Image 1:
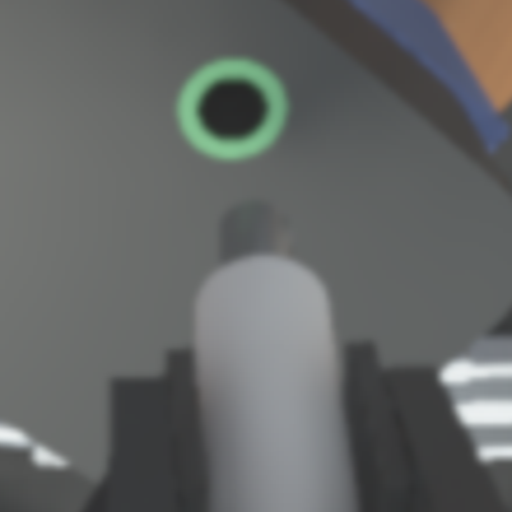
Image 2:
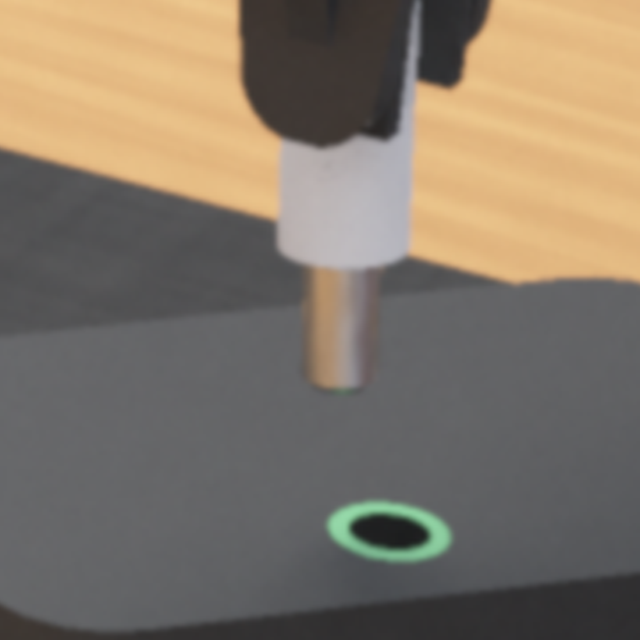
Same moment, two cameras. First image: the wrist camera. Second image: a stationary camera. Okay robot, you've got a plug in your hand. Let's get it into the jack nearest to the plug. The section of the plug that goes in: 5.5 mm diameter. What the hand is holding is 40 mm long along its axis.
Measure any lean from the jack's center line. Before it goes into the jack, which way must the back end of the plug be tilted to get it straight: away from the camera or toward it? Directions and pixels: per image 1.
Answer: The back end must be tilted 5° toward the camera.
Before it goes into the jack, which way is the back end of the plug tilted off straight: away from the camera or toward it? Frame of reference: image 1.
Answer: The back end is tilted 5° away from the camera.
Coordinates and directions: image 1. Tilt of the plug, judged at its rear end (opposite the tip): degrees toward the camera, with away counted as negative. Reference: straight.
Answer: -5°
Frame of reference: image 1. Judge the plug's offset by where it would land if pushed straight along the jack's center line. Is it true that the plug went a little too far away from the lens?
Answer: Yes
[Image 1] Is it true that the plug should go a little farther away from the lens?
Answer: No
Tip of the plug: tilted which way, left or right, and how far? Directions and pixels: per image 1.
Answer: 3° to the right
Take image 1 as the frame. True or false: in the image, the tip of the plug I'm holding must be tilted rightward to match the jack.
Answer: False
